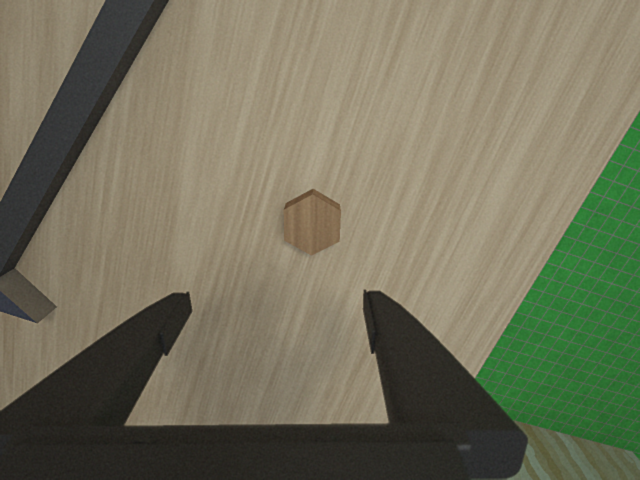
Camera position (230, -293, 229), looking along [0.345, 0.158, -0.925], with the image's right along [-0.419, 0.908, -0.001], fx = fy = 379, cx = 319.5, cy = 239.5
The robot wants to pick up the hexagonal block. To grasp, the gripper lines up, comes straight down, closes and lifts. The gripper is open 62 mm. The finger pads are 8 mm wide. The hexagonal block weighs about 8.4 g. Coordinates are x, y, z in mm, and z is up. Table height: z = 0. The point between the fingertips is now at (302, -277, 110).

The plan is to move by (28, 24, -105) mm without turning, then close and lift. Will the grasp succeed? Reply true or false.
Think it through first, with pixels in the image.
Open fingertips: (264, 263) and (359, 262)
Their height above the table: 5 mm
Way in: clear.
Between the pads: nothing. They close 5 mm to the side of it.
Answer: false

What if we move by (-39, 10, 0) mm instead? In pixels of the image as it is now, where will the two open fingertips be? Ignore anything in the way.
(255, 218) and (444, 216)

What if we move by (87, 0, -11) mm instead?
(142, 435) and (274, 434)

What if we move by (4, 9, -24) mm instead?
(226, 286) and (371, 285)

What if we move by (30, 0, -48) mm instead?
(203, 297) and (326, 296)
